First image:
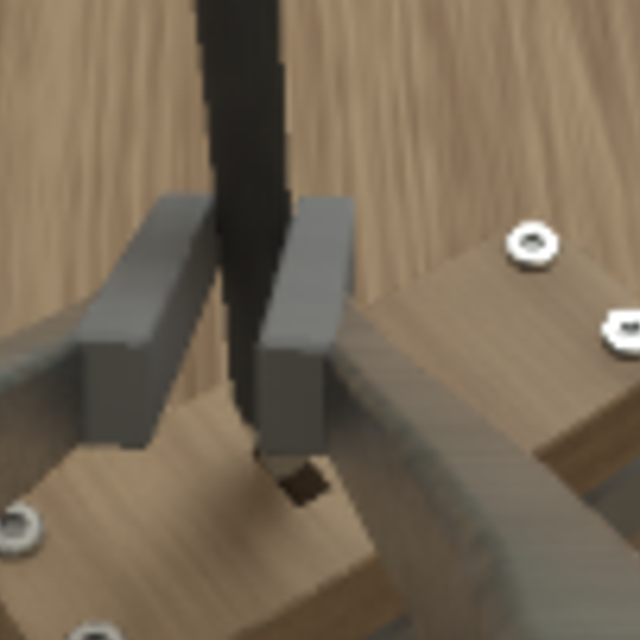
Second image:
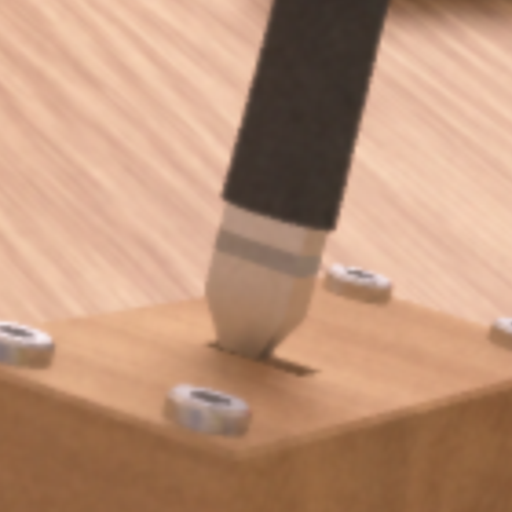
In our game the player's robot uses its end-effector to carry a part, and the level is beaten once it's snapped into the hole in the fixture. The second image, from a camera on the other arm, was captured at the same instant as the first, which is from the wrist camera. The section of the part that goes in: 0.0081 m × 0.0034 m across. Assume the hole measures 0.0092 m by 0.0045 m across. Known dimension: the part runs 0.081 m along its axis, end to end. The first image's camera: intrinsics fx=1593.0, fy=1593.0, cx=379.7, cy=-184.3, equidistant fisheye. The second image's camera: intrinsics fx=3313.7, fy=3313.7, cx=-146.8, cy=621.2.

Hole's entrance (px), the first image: (291, 469)
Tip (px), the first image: (274, 466)
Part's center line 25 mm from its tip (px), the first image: (261, 316)
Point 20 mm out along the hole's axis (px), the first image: (283, 352)
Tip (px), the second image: (242, 353)
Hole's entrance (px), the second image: (261, 358)
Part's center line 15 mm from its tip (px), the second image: (287, 175)
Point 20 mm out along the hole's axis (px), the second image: (322, 120)
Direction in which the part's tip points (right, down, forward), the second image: [-0.21, 0.93, 0.30]
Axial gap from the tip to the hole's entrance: 0 mm
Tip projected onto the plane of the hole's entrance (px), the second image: (242, 354)
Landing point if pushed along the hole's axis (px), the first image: (274, 466)
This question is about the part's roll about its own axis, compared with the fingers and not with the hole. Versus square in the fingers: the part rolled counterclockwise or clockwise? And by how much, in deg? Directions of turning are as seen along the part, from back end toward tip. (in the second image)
29 degrees counterclockwise
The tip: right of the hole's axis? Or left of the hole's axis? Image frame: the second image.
Left
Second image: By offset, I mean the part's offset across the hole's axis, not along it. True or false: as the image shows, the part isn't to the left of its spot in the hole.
False
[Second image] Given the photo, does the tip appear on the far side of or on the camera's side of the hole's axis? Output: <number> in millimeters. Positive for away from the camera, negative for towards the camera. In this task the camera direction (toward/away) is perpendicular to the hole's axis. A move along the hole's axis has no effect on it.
-1
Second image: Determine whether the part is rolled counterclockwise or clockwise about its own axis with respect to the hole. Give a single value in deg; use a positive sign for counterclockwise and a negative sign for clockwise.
-9
